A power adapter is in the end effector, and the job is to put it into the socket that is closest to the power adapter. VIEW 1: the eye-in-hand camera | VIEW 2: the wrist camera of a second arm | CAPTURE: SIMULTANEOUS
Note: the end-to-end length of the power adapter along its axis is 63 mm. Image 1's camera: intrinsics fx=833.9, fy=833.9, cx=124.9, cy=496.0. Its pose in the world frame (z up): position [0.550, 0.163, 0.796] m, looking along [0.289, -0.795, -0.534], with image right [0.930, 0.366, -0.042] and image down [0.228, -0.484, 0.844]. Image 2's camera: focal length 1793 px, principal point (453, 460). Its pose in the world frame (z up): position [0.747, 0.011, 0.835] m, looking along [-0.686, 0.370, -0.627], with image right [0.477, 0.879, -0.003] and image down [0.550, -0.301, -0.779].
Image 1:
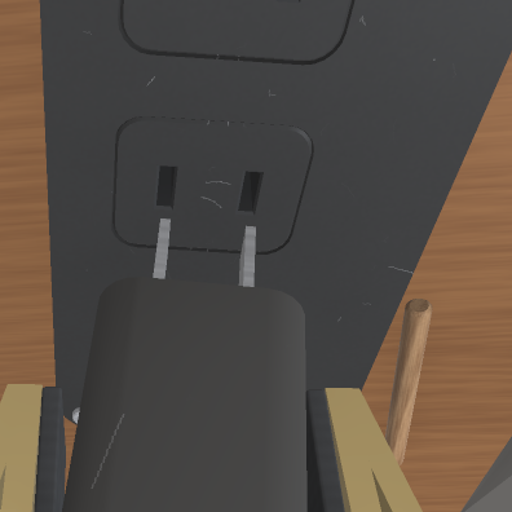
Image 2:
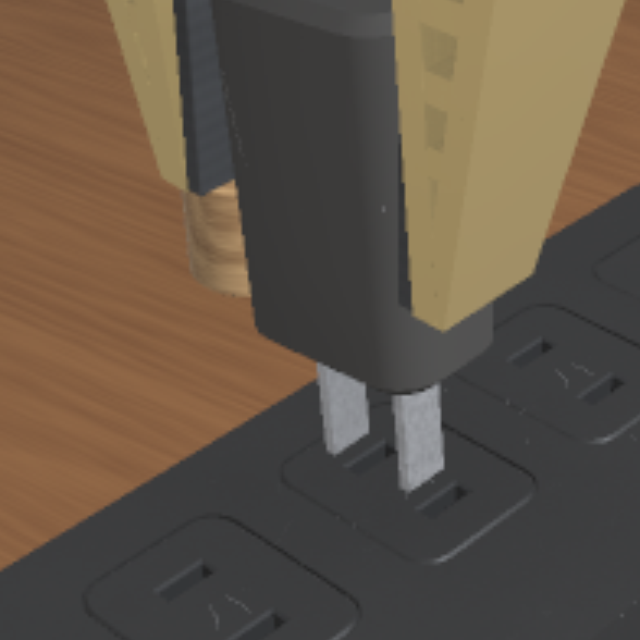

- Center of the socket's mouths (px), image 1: (207, 191)
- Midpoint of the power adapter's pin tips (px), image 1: (206, 237)
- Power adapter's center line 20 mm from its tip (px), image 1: (198, 334)
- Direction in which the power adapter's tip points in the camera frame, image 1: [0.11, -0.84, 0.53]
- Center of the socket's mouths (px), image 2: (407, 478)
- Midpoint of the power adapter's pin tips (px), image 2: (385, 461)
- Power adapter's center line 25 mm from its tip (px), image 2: (369, 288)
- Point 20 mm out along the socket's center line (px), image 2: (404, 350)
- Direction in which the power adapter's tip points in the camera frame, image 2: [0.05, 0.81, 0.59]
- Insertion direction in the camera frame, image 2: [0.00, 0.78, 0.63]
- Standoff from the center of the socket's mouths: 5.4 mm
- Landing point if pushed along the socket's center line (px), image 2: (386, 494)
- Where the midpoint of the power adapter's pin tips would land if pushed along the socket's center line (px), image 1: (205, 214)

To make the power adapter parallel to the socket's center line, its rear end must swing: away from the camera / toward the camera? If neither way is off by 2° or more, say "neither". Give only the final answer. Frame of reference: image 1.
neither

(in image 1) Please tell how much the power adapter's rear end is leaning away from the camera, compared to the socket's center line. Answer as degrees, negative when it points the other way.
-1

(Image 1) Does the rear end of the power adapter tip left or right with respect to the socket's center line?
Left

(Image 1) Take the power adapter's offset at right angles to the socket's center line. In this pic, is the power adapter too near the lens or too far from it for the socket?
Too far

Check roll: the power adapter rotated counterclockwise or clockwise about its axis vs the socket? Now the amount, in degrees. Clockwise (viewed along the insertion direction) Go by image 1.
Counterclockwise, 1°

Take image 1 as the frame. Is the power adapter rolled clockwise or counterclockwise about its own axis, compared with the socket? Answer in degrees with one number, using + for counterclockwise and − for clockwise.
1

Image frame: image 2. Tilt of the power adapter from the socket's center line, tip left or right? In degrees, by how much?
Right, 3°

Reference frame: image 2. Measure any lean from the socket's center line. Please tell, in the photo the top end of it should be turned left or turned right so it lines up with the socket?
right

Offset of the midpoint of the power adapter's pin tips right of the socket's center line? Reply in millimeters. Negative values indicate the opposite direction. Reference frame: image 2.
-2.8

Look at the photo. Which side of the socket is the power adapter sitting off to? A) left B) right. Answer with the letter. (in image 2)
A
